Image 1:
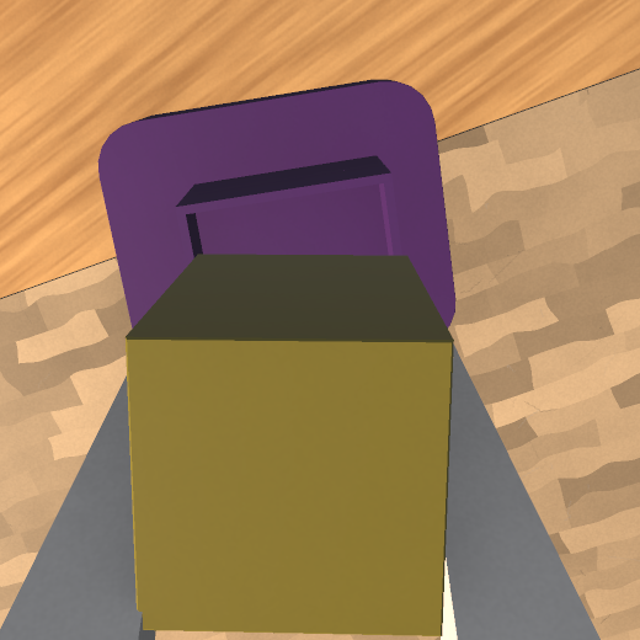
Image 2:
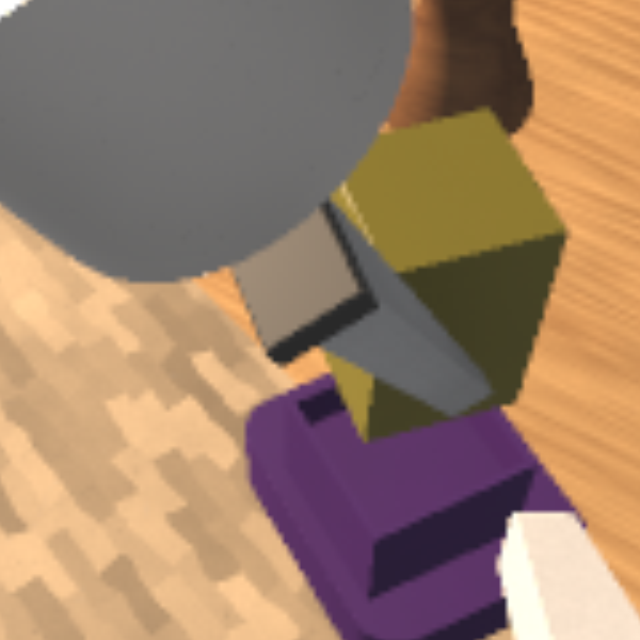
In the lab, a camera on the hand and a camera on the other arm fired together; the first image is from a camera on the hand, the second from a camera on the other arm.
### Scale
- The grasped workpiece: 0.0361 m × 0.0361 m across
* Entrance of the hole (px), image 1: (299, 294)
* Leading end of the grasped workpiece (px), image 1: (302, 355)
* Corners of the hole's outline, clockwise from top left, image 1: (185, 214), (383, 183), (408, 370), (221, 398)
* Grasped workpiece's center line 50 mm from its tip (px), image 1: (290, 473)
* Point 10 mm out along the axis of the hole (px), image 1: (300, 307)
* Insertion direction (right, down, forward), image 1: [0.00, -0.25, 0.97]
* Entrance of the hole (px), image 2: (408, 431)
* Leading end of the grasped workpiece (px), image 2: (409, 361)
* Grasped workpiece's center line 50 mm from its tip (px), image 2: (438, 206)
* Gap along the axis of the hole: 32 mm
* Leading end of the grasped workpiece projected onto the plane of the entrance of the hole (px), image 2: (399, 435)
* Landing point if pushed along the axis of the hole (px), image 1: (301, 305)
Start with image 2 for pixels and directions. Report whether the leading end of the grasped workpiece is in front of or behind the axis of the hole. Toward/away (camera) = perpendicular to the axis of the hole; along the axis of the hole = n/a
In front
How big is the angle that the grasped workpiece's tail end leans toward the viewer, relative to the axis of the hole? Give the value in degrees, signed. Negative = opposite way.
-3
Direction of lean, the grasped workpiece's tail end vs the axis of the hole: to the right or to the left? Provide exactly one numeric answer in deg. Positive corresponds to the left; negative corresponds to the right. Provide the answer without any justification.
-2
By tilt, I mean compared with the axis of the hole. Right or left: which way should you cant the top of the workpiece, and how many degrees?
Left, 2 degrees
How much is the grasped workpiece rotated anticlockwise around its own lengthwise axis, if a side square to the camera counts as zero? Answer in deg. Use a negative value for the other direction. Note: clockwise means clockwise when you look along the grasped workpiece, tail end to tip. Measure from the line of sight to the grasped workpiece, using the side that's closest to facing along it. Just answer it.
+30
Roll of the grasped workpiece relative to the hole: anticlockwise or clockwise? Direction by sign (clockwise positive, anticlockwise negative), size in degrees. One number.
+9
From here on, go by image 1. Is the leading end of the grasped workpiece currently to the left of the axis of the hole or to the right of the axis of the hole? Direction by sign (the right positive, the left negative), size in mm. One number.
0
